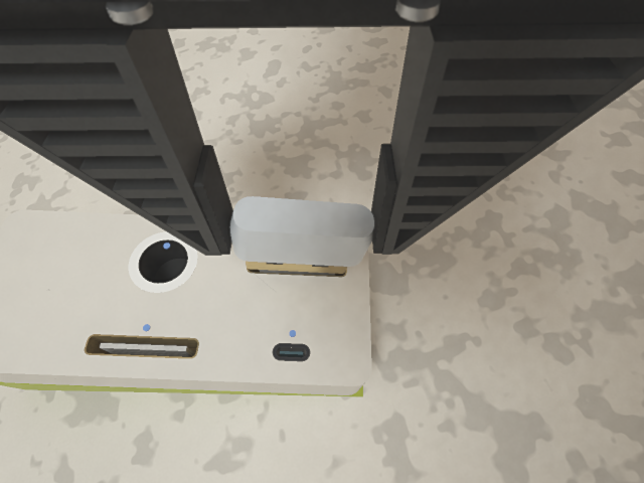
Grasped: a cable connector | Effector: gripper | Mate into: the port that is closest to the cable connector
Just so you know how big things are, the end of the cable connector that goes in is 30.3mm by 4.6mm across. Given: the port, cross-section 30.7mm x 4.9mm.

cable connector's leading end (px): [296, 264]
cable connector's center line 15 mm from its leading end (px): [300, 242]
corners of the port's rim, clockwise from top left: [249, 257], [345, 261], [345, 275], [247, 271]
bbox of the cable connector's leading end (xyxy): [245, 255, 345, 274]
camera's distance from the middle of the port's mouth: 12.2 cm
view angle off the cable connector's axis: 24 deg
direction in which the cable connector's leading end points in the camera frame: [-0.13, 0.46, 0.88]
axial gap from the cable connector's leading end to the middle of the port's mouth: 4 mm
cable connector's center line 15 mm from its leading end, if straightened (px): [295, 241]
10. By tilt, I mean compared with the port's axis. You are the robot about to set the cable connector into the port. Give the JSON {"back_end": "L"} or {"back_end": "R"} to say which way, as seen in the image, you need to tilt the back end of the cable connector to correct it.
{"back_end": "L"}
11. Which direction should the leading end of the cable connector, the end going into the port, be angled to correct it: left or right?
right
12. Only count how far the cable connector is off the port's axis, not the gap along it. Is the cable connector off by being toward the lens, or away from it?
Toward the lens, 1 mm.
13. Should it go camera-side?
No.
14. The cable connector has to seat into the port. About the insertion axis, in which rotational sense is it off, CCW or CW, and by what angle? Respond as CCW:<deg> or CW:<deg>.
CCW:2
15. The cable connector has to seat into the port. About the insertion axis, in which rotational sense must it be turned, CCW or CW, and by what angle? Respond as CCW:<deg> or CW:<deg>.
CW:2
